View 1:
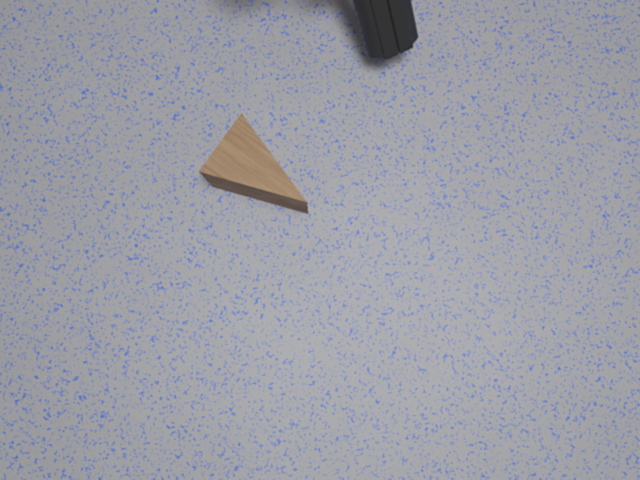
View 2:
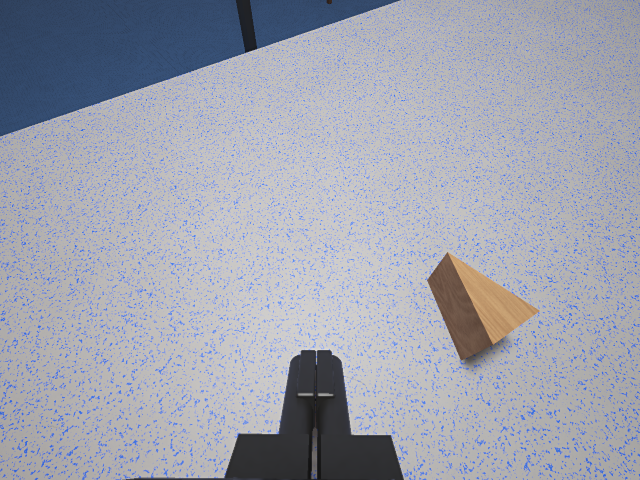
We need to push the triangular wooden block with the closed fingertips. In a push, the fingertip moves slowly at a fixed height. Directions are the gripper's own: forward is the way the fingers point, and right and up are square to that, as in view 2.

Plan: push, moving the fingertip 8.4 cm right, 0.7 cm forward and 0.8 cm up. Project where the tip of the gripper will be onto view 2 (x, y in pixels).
[484, 342]

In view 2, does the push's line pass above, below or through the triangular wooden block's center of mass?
Below it

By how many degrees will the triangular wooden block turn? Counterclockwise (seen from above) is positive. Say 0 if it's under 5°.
43
